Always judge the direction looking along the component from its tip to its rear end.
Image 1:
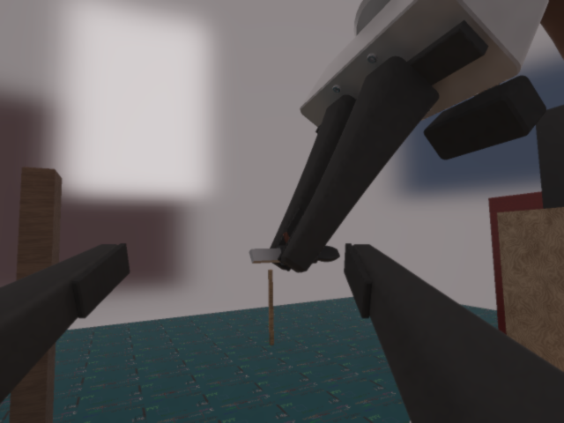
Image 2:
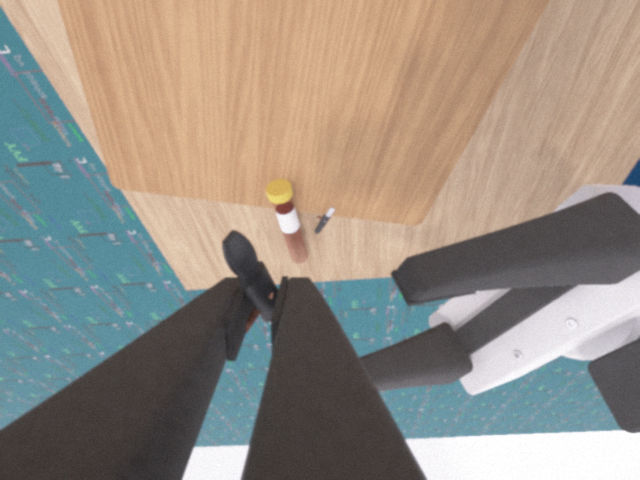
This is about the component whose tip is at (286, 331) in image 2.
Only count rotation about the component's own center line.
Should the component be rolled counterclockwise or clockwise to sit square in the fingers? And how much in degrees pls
clockwise, 30°
